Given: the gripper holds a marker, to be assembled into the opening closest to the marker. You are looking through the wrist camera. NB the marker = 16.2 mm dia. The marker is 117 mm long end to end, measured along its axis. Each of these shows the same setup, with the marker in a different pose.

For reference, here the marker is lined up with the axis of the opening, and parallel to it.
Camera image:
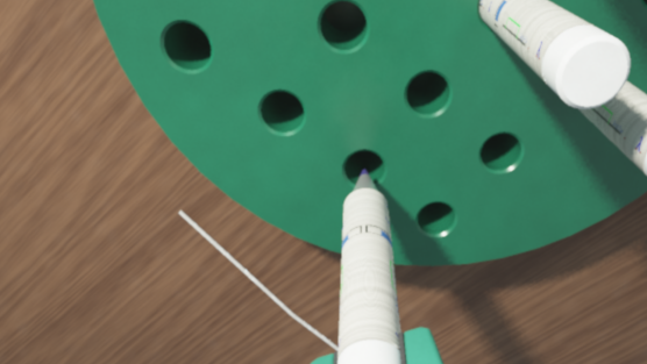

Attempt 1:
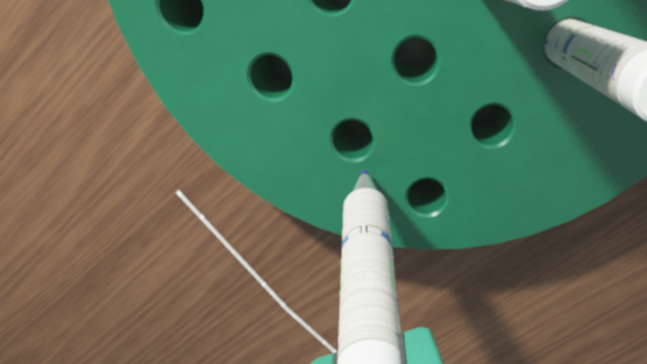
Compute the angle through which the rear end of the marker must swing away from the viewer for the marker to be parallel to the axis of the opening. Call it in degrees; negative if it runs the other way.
-5

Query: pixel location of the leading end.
[364, 171]

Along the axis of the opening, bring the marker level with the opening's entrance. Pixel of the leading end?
[365, 167]

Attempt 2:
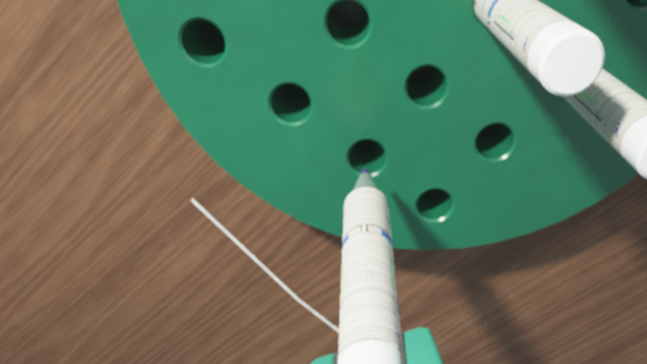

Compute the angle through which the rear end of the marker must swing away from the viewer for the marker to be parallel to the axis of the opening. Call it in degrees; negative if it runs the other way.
0

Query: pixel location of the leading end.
[365, 169]

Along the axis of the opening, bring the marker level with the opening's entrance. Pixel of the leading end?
[364, 152]

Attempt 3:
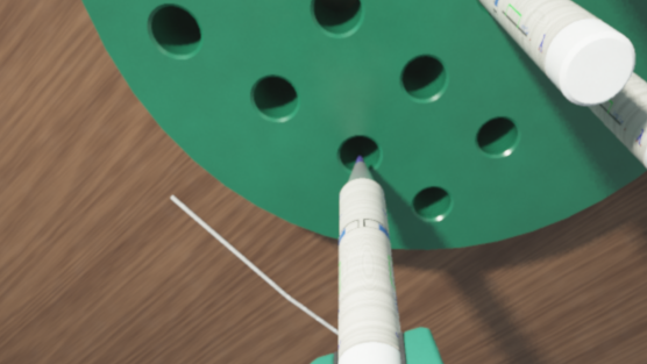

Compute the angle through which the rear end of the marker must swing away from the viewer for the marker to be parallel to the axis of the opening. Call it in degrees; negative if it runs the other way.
0

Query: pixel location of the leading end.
[359, 158]

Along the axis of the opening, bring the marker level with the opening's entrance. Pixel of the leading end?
[359, 155]

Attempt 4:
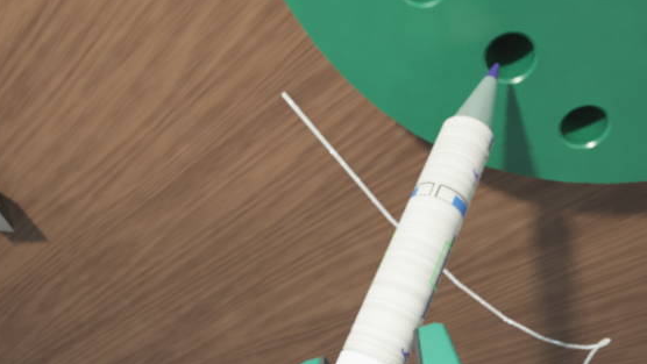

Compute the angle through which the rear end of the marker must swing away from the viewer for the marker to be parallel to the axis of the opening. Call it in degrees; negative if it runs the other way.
-15

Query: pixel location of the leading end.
[497, 65]

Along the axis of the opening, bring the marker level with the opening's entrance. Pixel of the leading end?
[495, 53]
